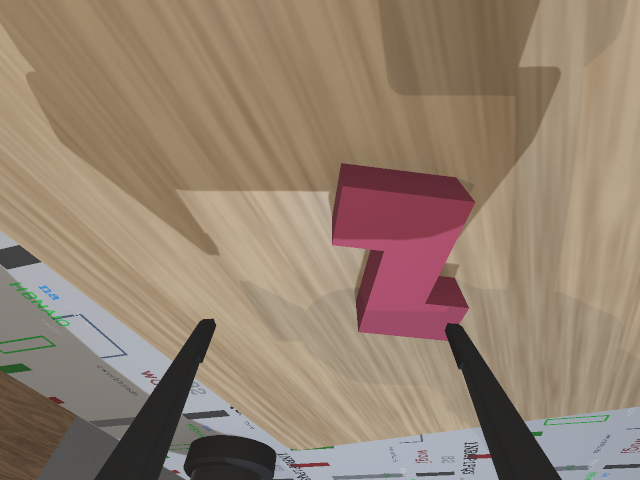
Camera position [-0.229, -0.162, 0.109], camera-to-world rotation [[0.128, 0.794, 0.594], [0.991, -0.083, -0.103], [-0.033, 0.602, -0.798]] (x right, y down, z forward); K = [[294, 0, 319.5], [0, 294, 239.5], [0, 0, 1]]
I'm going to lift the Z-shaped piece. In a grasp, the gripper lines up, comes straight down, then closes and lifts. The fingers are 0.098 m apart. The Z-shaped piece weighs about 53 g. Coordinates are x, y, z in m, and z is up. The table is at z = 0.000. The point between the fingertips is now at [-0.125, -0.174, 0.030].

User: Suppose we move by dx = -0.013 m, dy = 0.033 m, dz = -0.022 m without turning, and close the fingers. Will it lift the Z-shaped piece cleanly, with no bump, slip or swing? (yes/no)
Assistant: yes
